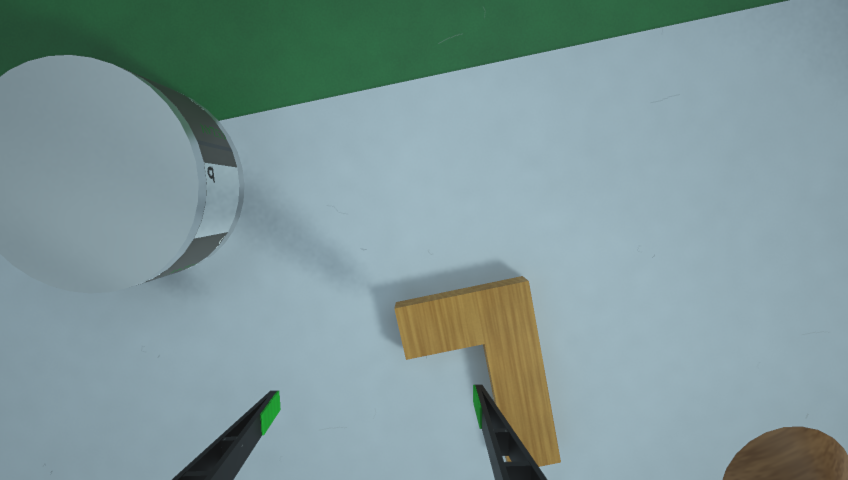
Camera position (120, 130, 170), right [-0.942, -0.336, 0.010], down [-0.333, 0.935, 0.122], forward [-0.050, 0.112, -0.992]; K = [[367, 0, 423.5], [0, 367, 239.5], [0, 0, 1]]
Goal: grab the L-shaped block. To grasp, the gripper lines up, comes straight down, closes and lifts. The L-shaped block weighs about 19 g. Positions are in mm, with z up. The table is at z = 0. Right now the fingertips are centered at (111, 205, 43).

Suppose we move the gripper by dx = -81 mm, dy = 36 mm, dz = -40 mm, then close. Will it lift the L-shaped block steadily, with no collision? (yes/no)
no

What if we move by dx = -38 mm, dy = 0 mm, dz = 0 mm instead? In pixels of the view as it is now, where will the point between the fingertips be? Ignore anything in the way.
(472, 428)

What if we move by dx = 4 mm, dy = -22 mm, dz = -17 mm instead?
(390, 323)

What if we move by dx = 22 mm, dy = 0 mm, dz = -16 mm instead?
(329, 358)
